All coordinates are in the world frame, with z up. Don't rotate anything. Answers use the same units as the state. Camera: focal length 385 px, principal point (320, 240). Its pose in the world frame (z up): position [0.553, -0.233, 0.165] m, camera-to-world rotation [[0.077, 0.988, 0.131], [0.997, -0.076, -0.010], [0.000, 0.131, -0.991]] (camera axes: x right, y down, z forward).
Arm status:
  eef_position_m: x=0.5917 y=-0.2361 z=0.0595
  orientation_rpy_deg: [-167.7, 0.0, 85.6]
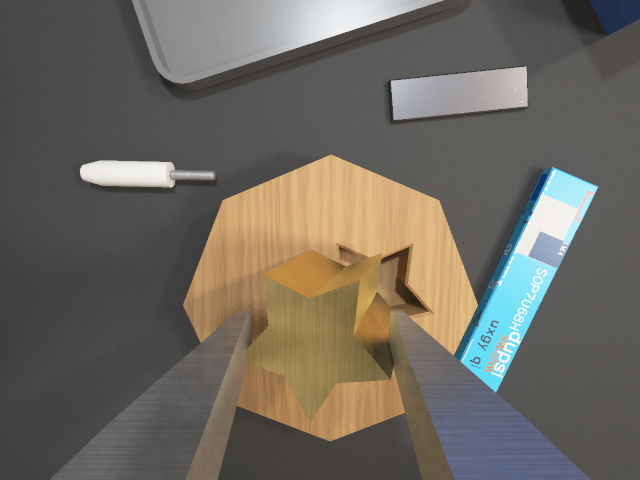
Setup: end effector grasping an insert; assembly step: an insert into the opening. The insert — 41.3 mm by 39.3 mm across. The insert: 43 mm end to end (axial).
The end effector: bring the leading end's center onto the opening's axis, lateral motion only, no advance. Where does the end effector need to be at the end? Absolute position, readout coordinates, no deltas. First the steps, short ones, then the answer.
Now at x=0.5917 y=-0.2361 z=0.0595
Move by x=0.0011 y=0.0111 z=0.0000
x: 0.5917 + 0.0011 = 0.5928
y: -0.2361 + 0.0111 = -0.2250
z: 0.0595 + 0.0000 = 0.0595
=> x=0.5928 y=-0.2250 z=0.0595
